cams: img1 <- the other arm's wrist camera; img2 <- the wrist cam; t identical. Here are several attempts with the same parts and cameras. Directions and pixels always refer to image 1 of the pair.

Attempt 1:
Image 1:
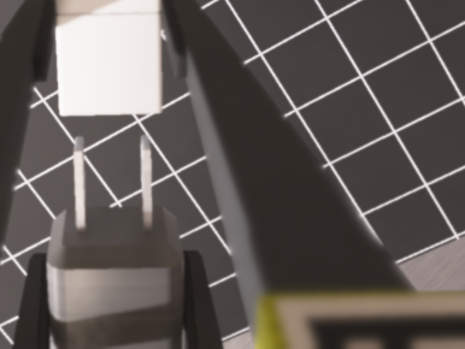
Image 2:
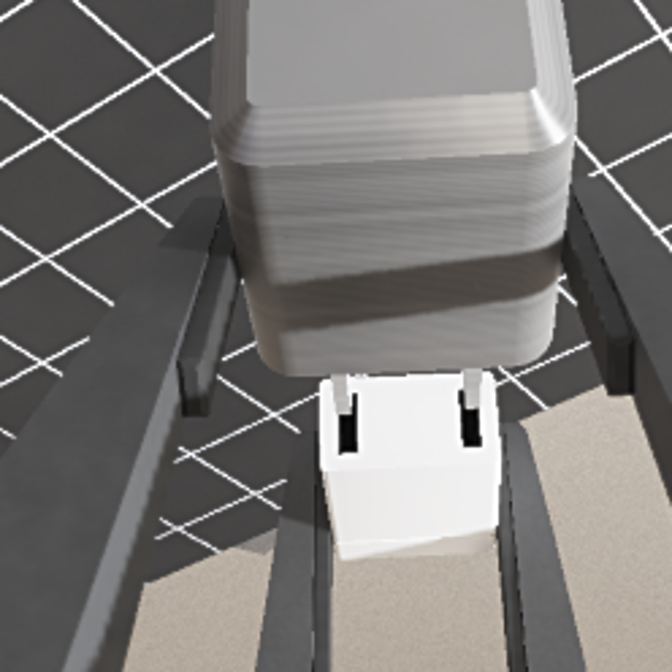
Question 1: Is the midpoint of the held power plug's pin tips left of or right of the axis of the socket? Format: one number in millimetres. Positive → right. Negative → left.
0.0
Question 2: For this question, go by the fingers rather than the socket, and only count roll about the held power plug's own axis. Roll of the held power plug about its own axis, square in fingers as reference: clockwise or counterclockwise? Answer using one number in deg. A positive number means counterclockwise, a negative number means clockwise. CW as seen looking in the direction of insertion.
0.0
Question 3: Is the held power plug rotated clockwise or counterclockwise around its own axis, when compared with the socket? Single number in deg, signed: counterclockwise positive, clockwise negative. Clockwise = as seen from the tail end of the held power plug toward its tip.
0.0
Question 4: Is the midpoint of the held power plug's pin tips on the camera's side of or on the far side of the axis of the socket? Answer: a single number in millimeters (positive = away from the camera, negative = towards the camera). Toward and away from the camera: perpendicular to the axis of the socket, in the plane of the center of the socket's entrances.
0.0
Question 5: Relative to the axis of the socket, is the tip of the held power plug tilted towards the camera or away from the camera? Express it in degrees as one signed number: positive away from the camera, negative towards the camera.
0.0

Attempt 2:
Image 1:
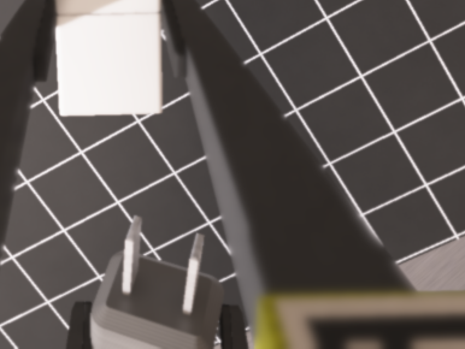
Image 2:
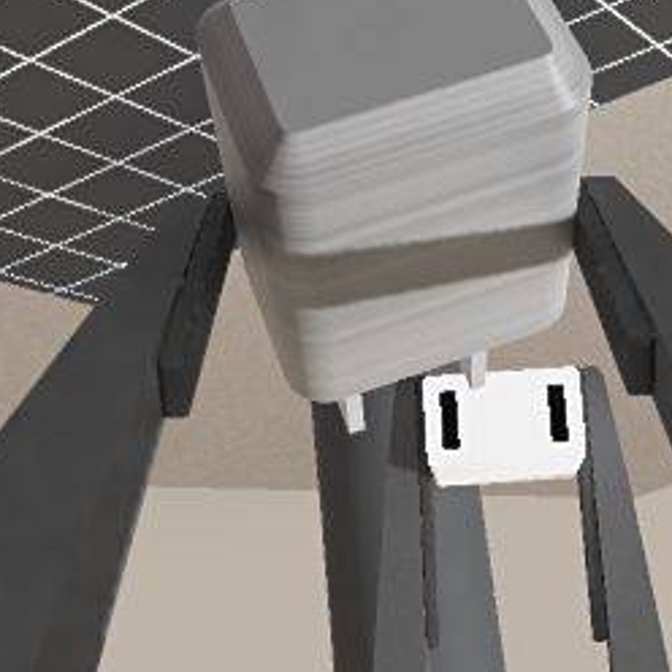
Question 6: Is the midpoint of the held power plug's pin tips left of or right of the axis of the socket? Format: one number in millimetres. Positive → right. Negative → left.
+9.8
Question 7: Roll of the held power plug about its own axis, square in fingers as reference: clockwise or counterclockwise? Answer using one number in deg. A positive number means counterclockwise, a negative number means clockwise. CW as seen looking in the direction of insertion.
+18.2
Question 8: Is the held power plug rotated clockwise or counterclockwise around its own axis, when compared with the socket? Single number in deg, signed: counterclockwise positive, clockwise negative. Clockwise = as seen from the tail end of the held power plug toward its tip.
+18.2
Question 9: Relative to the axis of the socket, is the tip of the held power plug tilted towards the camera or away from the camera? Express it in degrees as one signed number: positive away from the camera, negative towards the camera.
-18.8

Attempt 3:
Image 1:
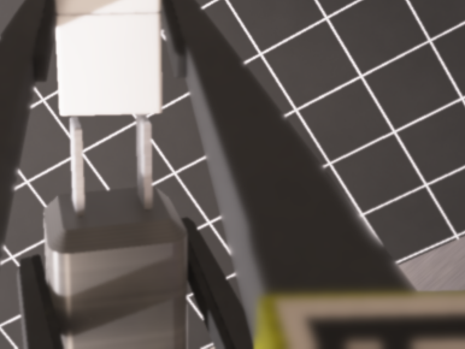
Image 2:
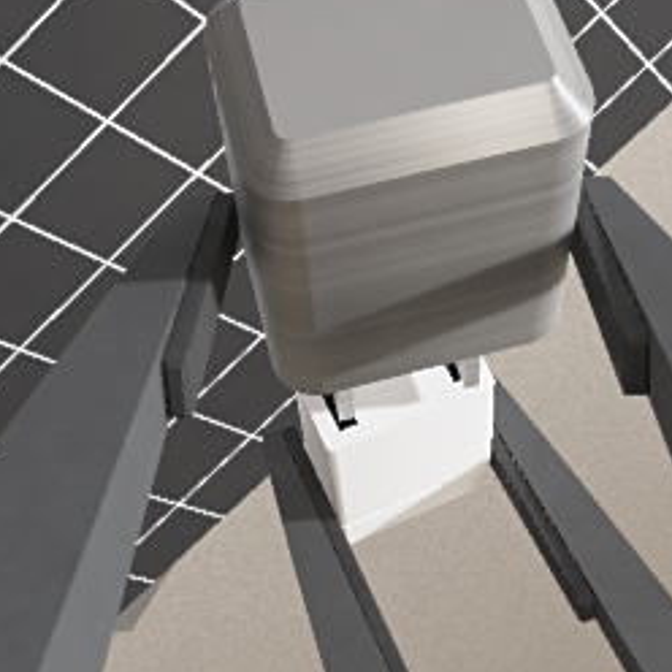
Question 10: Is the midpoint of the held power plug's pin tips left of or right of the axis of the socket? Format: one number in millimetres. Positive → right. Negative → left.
-0.3
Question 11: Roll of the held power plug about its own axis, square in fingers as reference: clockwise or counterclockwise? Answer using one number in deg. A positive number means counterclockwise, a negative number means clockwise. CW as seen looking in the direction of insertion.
+12.8
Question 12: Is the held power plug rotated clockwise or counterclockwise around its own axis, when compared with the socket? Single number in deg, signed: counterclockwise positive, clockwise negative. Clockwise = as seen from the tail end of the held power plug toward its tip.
-9.3
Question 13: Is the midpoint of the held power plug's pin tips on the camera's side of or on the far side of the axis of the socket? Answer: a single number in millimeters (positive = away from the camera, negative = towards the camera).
-1.7
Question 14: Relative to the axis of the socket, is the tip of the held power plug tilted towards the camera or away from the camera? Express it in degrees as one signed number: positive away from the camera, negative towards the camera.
+2.3

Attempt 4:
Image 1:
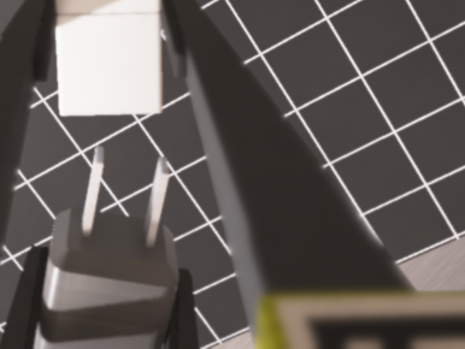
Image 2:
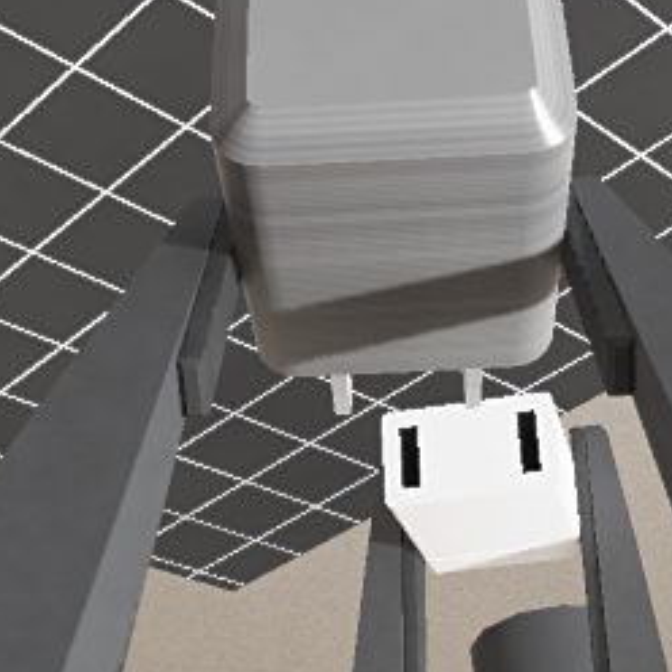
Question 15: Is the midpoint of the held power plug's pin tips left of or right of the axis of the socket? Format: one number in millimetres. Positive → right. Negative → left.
+3.8
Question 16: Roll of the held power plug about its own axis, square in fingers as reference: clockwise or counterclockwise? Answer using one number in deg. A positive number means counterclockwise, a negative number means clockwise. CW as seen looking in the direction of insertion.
0.0
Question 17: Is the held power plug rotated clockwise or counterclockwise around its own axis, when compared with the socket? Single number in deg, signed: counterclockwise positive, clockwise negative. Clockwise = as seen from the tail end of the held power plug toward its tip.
0.0
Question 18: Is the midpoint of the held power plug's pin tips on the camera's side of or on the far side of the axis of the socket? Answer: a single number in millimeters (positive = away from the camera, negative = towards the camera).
+2.5
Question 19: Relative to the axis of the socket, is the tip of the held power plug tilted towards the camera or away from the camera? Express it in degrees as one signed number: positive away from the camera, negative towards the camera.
-3.9

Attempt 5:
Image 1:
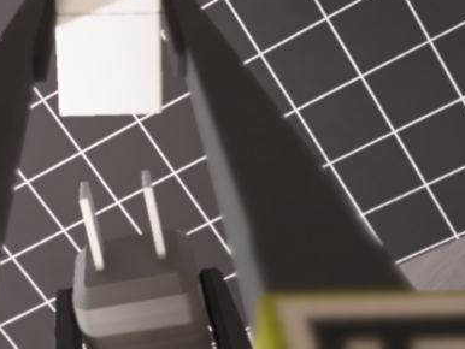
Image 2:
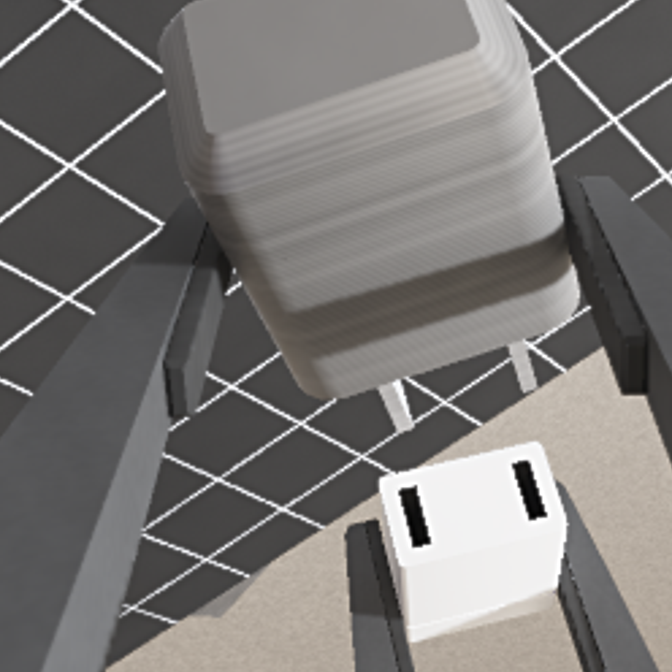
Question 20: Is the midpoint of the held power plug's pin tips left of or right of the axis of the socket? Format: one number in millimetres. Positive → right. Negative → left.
+0.2
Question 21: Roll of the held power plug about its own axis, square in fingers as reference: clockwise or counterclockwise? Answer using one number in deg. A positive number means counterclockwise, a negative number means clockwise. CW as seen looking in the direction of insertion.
+11.0
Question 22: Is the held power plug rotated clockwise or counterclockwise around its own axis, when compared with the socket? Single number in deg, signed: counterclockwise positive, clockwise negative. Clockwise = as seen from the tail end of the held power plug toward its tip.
+0.1
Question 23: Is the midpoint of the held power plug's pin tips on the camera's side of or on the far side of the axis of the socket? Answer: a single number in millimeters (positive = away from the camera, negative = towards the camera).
+4.3
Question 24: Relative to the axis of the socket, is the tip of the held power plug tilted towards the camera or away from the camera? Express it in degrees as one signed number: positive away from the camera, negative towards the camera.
-3.4
